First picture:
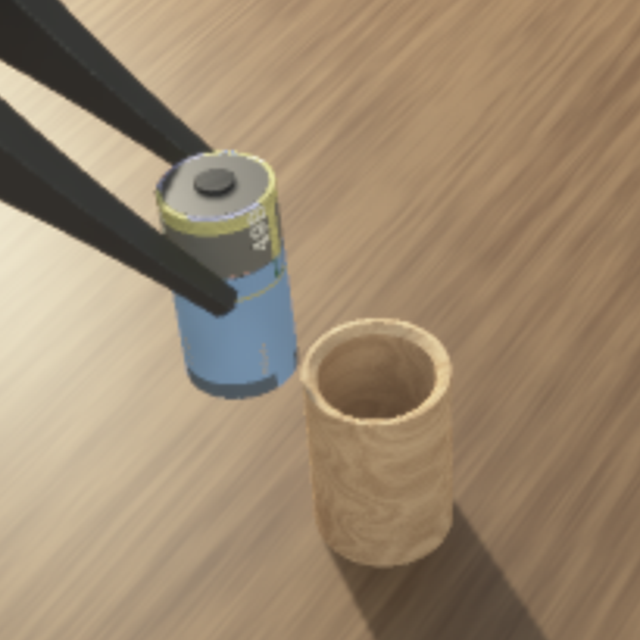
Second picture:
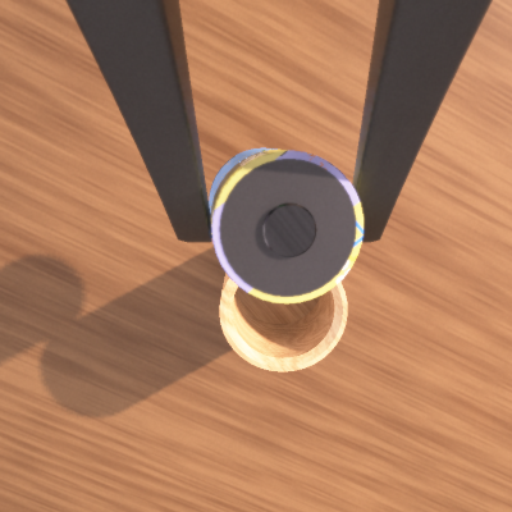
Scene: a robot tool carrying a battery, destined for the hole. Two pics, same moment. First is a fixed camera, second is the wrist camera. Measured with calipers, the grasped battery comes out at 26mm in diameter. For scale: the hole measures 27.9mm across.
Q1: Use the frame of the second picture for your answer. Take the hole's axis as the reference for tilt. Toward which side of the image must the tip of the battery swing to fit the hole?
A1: Right
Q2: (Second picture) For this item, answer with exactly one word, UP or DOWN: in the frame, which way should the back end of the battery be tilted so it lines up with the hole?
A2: DOWN
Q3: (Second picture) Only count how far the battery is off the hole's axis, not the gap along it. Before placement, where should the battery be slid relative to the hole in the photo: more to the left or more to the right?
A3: It should be slid more to the right.
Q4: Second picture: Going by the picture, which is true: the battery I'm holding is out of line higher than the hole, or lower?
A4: higher
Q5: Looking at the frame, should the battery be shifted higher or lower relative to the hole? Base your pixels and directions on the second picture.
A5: Lower
